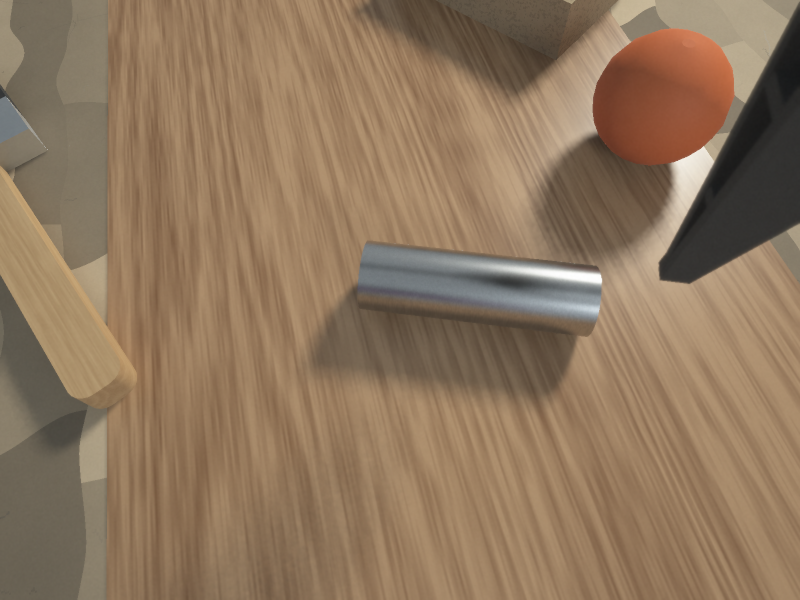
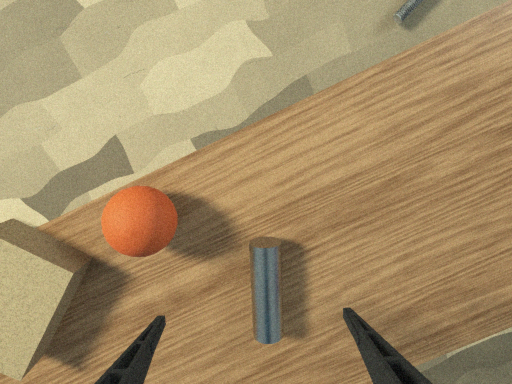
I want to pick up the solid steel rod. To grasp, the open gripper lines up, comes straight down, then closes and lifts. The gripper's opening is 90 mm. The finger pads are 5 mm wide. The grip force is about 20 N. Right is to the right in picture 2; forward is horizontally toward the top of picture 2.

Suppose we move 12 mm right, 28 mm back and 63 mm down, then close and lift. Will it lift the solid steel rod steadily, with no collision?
No.
